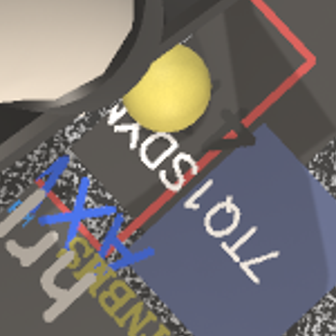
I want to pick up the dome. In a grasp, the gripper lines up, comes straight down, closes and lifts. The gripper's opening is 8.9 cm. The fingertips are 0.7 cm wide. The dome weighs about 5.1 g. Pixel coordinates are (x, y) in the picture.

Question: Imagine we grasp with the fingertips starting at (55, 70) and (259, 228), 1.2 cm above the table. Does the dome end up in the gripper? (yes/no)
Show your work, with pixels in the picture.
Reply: Way in: clear.
Between the pads: nothing. They close 0.4 cm to the side of it.
Answer: no
